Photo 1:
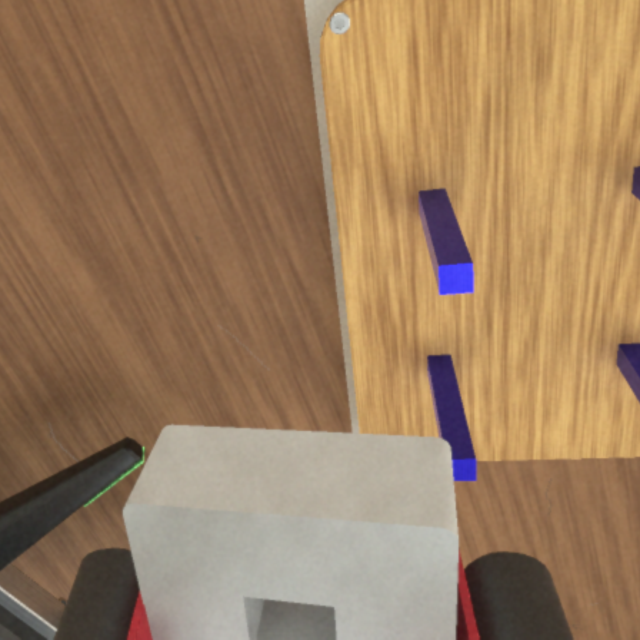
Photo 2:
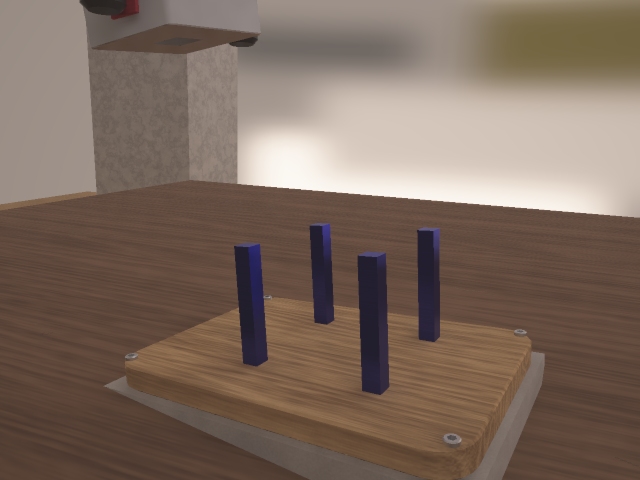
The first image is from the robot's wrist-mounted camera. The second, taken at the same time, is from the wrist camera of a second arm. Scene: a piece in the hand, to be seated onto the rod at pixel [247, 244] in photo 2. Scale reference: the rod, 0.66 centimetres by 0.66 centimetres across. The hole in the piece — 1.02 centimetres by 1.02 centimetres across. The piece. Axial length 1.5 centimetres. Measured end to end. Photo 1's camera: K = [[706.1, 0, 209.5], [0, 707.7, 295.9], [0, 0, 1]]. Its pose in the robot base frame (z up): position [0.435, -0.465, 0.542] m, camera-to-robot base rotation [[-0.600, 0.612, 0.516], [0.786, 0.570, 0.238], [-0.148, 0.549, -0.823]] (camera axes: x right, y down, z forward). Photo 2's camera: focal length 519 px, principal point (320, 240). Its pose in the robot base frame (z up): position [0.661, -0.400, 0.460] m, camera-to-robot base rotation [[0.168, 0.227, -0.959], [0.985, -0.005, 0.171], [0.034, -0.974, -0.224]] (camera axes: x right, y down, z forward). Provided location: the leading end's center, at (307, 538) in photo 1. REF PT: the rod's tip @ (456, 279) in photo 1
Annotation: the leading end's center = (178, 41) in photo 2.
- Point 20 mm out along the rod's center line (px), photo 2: (243, 189)
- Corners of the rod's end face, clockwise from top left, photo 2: (234, 246), (245, 242), (260, 243), (248, 247)
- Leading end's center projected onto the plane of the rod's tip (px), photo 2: (198, 261)
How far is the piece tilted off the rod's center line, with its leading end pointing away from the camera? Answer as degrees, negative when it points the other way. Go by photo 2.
1.8
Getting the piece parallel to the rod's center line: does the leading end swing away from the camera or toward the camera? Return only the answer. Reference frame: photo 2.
Toward
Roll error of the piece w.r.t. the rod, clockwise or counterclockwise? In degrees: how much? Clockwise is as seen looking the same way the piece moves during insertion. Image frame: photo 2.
Clockwise, 2.8 deg
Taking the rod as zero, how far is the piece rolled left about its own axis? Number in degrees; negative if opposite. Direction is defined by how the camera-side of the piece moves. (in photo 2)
2.8
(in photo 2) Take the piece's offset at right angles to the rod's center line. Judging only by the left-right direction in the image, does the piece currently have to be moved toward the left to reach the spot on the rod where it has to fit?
No
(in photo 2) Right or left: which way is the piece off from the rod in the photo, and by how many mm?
Left, 17 mm
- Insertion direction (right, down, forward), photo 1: [0.17, -0.47, 0.87]
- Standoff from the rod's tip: 66 mm
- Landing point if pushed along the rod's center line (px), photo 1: (321, 302)
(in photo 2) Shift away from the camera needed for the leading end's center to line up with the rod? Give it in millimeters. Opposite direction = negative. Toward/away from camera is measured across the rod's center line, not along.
22
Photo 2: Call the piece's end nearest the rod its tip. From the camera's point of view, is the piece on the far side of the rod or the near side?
The near side
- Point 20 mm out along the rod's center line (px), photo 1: (471, 329)
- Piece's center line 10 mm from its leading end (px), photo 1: (296, 600)
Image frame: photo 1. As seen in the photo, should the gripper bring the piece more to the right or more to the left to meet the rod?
It should bring it more to the right.
